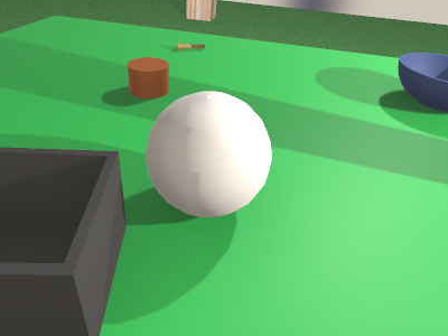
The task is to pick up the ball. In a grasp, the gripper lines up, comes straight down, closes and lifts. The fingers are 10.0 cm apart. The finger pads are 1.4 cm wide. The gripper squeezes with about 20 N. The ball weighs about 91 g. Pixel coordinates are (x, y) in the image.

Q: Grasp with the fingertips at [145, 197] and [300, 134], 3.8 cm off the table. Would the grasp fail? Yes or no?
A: No
